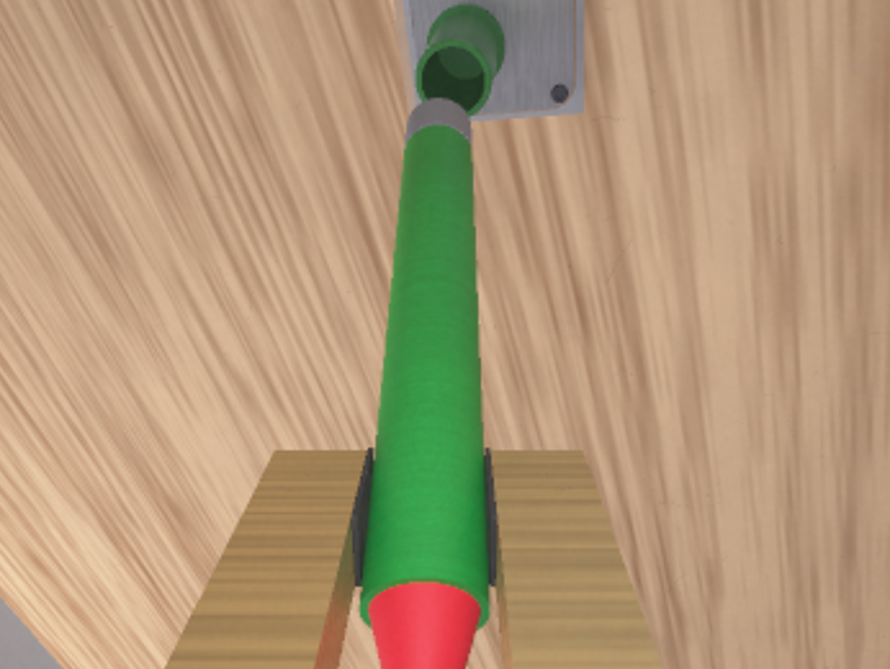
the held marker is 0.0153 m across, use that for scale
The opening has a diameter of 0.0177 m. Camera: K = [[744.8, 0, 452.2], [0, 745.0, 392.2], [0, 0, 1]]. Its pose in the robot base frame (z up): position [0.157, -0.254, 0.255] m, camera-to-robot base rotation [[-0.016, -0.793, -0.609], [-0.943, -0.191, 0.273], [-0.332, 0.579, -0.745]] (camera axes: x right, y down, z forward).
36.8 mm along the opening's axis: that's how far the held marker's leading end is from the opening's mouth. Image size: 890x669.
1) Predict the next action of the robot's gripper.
Tilt the held marker's back end 6 degrees to the left and 8 degrees toward the top of the picture, pivoting on its leading end. Shift the held marker 1.6 mm toward the top of the picture. Then guide it straight in.
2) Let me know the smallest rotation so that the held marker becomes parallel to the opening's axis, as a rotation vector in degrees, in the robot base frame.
[-5, 8, 2]
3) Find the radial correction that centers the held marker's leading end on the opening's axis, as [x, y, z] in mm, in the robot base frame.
[1.6, 0.2, 0.0]
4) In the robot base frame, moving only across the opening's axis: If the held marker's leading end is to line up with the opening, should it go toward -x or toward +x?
+x
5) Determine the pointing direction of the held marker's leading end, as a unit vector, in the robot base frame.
[0.12, 0.33, -0.94]
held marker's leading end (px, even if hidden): (438, 128)
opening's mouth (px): (453, 81)
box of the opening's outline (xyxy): [421, 46, 485, 114]
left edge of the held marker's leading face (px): (410, 128)
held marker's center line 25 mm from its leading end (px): (437, 181)
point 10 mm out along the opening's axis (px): (449, 91)
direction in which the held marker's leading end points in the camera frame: [0.00, -0.70, 0.71]
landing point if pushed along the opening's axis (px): (453, 87)
